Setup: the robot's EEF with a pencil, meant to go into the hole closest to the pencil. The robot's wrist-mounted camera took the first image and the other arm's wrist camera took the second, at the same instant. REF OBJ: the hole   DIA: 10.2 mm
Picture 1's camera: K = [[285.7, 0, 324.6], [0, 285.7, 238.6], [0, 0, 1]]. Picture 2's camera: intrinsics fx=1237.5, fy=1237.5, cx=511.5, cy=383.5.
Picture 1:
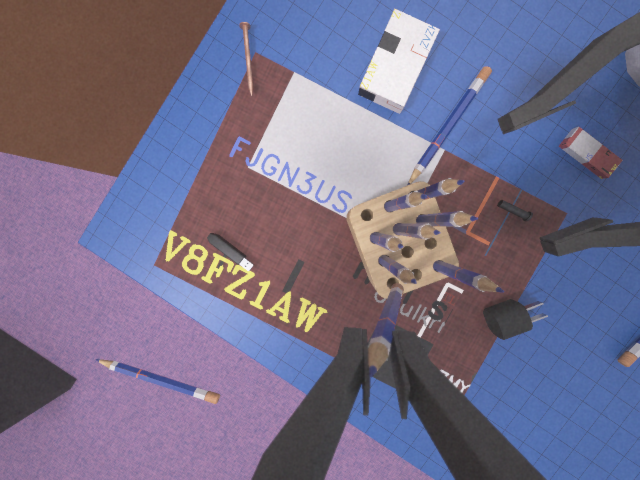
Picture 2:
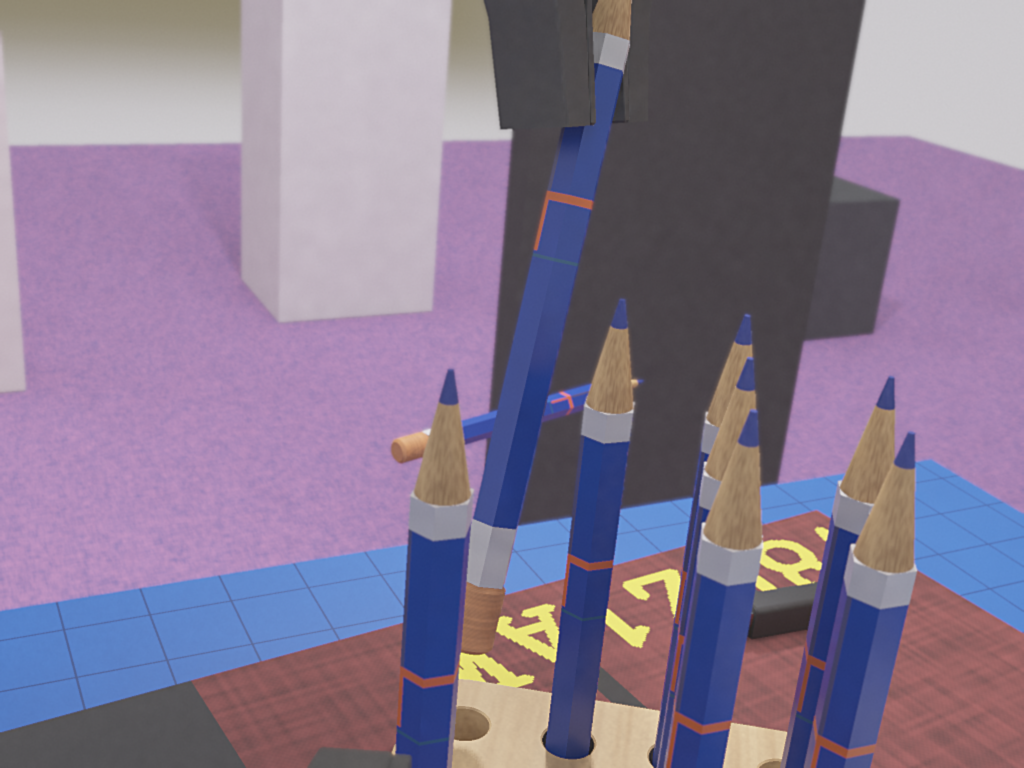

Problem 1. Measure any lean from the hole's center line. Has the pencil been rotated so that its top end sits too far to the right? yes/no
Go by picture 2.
yes
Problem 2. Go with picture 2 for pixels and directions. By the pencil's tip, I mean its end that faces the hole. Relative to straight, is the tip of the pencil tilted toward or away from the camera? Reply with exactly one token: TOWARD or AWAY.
TOWARD
